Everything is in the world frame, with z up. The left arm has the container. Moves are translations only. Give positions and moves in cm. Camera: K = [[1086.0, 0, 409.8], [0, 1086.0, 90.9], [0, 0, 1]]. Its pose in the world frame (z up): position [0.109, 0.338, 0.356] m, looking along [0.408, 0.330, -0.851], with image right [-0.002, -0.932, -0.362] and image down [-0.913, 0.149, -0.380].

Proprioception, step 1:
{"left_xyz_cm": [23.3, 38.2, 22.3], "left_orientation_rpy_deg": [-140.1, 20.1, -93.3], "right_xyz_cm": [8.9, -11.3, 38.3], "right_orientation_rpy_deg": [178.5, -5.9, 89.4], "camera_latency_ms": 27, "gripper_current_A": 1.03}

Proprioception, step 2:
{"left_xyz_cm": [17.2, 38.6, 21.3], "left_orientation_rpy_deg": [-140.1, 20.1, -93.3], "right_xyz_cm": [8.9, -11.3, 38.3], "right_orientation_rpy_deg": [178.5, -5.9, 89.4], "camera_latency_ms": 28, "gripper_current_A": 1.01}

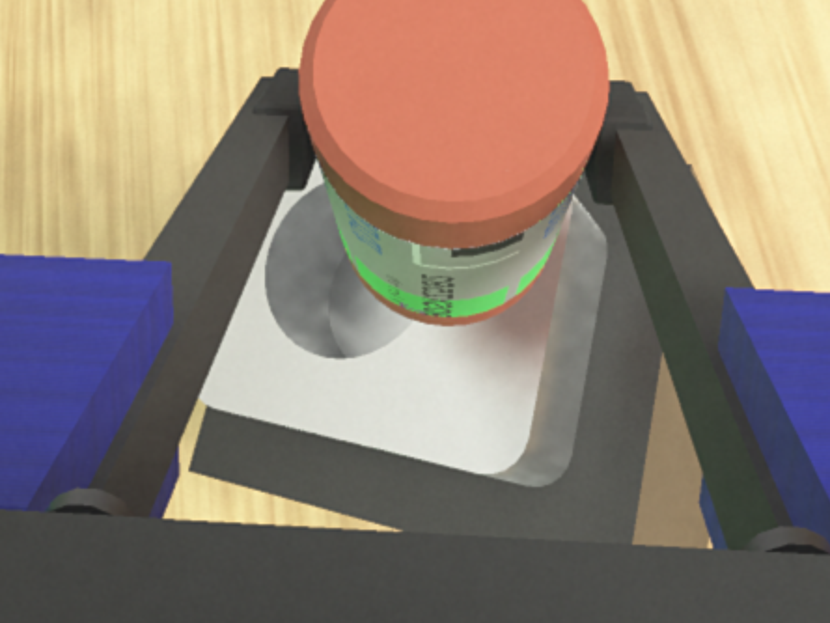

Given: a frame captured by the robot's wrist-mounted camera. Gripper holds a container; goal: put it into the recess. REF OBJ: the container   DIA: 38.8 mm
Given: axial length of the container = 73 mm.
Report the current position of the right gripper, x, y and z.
[8.9, -11.3, 38.3]
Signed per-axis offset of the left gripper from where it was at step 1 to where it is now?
[-6.1, 0.4, -1.0]
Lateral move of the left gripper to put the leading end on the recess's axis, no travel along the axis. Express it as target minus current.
[0.1, 3.0, 0.0]
